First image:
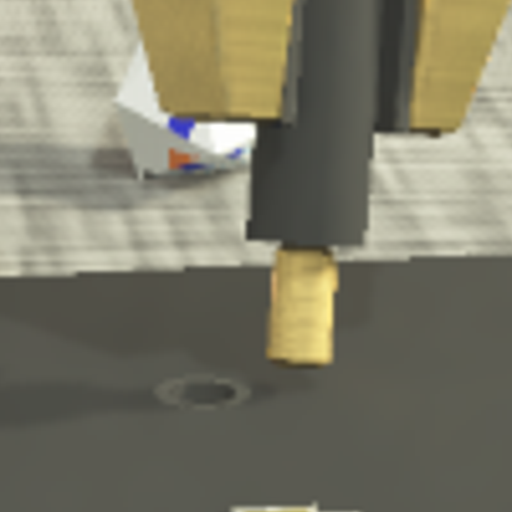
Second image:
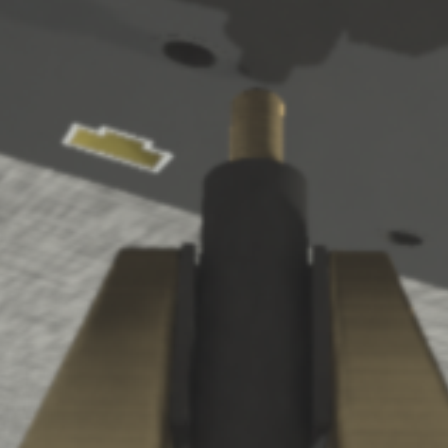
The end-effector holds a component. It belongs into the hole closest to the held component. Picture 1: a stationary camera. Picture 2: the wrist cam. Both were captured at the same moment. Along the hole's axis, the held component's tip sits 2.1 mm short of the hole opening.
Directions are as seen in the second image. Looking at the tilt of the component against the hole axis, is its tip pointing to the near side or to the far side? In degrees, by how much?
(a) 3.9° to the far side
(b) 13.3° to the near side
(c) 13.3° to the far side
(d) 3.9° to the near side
c

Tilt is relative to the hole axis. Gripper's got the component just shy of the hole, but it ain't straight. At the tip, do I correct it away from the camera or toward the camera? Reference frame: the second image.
Toward

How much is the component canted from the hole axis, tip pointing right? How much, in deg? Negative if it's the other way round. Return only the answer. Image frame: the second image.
-8.9

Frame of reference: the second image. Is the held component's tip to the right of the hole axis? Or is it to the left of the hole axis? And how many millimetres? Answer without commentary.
Right, 8.0 mm

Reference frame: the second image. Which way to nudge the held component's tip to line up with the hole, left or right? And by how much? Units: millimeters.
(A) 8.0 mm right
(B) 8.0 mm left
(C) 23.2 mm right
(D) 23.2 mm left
B
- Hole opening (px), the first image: (202, 393)
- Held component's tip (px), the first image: (297, 367)
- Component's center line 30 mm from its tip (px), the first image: (320, 27)
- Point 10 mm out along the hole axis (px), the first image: (204, 285)
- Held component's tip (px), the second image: (257, 98)
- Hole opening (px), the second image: (189, 54)
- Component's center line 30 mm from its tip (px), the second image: (251, 361)
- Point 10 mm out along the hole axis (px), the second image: (167, 139)
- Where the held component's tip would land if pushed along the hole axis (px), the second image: (261, 81)
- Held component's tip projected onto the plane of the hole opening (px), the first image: (296, 390)
